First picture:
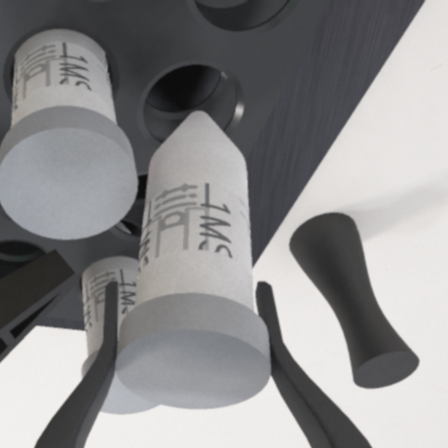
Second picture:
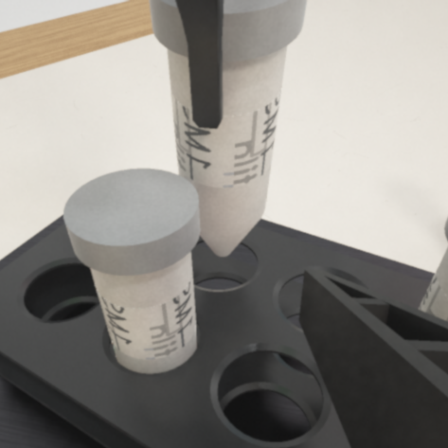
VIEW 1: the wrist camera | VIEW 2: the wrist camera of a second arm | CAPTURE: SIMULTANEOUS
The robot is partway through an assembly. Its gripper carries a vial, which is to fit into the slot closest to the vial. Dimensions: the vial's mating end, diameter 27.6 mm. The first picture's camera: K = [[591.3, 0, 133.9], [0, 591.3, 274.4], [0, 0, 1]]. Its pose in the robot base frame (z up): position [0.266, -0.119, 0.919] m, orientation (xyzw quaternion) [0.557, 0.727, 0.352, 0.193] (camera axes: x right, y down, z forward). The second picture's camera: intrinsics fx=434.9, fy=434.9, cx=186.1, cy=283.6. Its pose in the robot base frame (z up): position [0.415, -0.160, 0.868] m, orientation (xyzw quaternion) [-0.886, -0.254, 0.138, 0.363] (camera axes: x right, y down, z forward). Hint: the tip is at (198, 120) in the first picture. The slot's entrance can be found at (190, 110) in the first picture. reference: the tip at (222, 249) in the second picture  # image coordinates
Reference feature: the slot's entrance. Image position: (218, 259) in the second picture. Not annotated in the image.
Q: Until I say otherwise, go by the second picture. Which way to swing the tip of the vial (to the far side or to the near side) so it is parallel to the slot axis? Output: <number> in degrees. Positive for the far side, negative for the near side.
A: -12
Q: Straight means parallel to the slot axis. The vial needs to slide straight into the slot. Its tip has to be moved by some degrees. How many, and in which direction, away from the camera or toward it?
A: 12 degrees, toward the camera.
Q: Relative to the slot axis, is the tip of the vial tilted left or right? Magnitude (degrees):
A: left, 1°
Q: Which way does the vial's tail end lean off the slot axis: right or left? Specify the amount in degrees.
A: right, 1°
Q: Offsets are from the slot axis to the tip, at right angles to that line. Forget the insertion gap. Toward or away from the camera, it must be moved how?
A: Toward the camera
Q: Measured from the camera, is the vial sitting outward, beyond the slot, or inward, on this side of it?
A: Outward
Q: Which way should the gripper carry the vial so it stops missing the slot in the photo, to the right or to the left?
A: It should carry it to the left.
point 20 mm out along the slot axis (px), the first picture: (202, 148)
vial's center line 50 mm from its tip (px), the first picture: (195, 237)
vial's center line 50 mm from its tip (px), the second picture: (224, 138)
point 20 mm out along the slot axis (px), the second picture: (218, 216)
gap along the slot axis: 3.8 mm
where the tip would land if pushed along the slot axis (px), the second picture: (222, 257)
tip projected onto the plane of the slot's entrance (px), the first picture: (196, 113)
